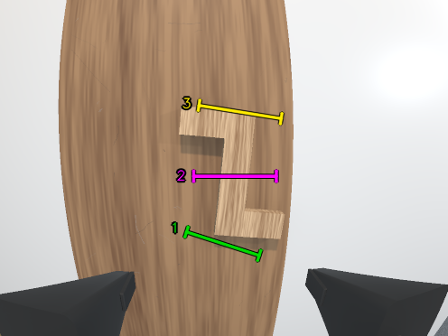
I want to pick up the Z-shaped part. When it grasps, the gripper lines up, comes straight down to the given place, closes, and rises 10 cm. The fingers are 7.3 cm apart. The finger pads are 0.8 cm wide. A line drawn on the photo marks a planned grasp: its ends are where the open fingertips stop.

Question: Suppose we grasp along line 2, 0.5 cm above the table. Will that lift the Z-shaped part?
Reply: Yes
